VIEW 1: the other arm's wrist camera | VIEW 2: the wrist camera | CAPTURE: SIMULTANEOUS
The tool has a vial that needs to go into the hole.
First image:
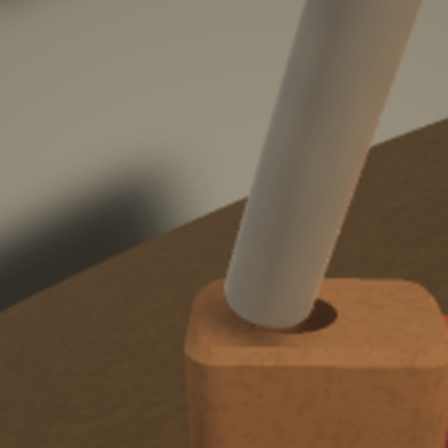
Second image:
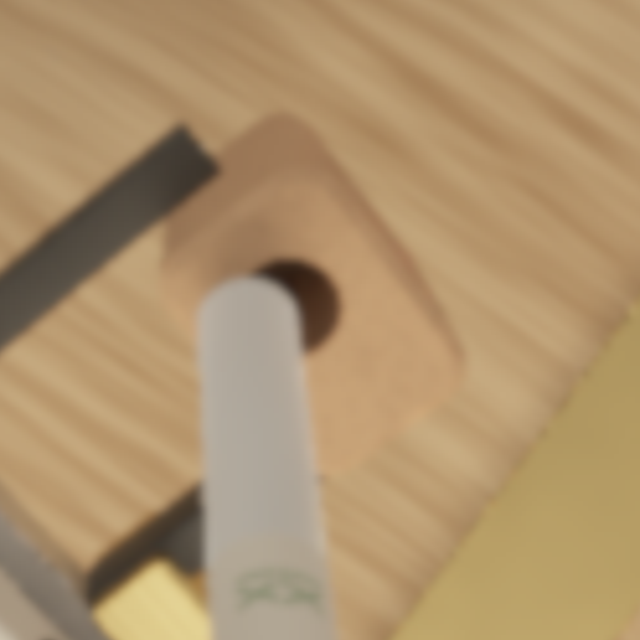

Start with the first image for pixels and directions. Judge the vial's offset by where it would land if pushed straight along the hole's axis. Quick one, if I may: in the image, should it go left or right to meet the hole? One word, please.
right
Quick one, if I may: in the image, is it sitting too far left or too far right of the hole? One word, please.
left
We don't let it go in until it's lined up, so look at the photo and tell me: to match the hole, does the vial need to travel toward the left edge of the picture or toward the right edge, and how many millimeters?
Toward the right edge, 3.0 mm
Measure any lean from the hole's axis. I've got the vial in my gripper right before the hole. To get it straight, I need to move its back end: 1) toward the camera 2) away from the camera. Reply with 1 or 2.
2
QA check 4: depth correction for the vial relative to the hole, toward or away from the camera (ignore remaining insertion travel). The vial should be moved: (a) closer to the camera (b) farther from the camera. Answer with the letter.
b
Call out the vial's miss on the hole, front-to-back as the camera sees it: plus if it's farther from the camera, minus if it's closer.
-3.9 mm
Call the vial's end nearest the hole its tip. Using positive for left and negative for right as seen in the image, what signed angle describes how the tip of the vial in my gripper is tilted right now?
15°
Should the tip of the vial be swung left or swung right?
It should be swung right.
